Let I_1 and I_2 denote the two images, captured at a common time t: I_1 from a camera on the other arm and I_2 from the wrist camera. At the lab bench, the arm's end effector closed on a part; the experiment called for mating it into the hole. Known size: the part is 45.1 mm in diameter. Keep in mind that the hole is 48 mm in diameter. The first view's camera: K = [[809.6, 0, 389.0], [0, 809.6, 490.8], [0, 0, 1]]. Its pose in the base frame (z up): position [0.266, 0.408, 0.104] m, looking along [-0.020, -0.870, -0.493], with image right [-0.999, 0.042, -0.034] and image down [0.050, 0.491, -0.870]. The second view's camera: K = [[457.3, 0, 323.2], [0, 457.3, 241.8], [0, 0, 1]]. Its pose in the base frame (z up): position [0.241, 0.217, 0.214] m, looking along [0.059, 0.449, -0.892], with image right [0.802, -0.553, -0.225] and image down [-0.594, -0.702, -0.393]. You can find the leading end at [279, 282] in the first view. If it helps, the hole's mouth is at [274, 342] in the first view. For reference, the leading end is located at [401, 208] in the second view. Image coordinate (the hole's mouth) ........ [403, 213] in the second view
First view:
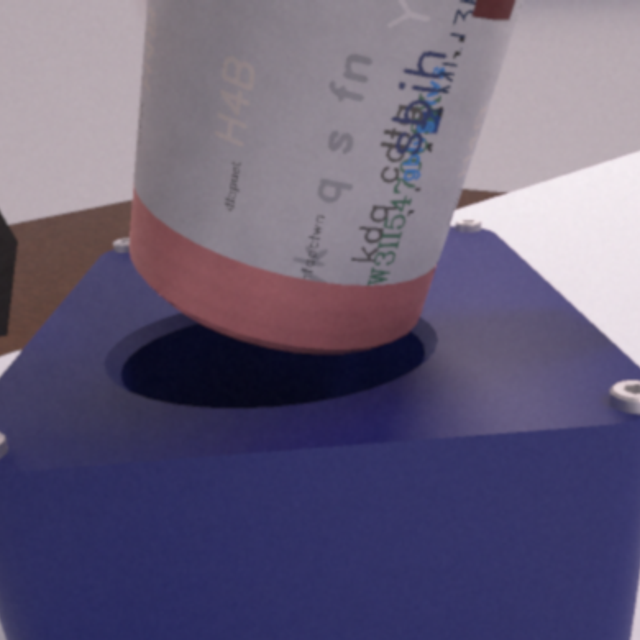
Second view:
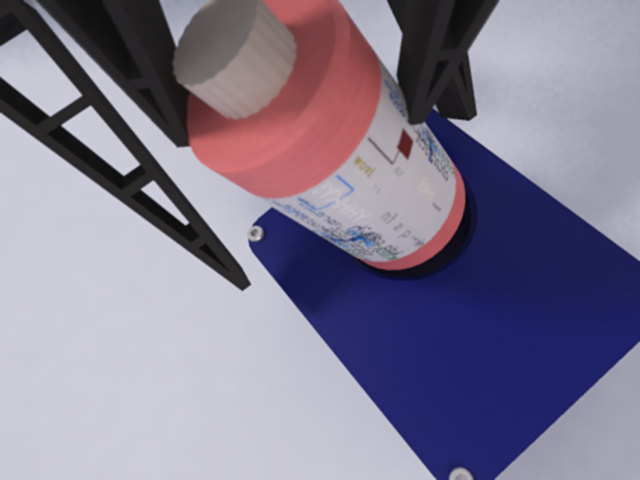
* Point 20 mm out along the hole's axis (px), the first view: [260, 211]
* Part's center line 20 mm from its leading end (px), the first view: [305, 153]
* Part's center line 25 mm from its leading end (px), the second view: [368, 178]
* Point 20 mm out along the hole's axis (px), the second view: [399, 186]
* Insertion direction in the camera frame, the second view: [0.23, 0.39, 0.89]
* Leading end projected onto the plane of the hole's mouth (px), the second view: [403, 220]
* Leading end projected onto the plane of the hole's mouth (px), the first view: [285, 337]
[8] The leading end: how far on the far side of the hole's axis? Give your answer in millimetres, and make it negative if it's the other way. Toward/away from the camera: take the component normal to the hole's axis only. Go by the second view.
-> -2.6
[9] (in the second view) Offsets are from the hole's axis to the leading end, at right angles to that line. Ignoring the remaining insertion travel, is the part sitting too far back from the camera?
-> No.
